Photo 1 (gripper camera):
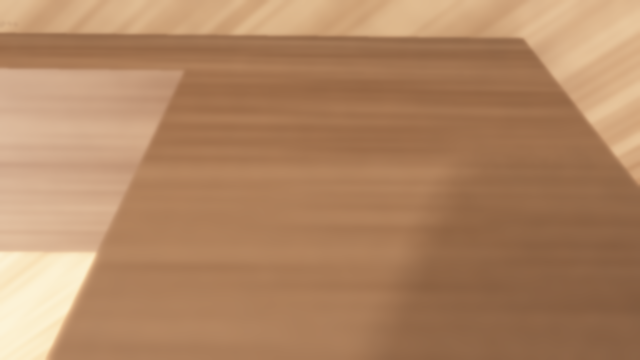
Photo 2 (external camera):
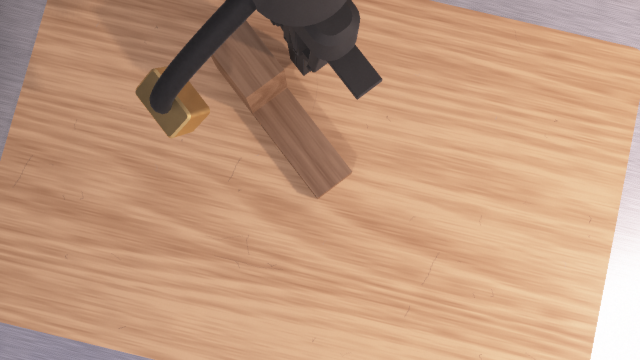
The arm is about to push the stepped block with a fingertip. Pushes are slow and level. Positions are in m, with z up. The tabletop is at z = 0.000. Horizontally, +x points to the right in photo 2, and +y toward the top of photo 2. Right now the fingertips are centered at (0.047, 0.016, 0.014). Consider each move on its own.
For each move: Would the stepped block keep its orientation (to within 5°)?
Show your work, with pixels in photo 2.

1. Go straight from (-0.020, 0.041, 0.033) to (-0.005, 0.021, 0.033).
Center of mass: (262, 88)
Path: (212, 21) to (232, 48)
The line of the push goes through the center of mass.
That leaves almost no lever to turn it.
Answer: Yes.

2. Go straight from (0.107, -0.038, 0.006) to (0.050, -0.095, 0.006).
Center of mass: (262, 88)
Path: (382, 135) to (307, 208)
Looking along the push, its line passes 0.086 m left of the center of mass.
Pushing on the left turns it clockwise.
Answer: No.

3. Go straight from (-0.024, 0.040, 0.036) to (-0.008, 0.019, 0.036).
Center of mass: (262, 88)
Path: (206, 22) to (228, 50)
Looking along the push, its line passes 0.004 m right of the center of mass.
That leaves almost no lever to turn it.
Answer: Yes.
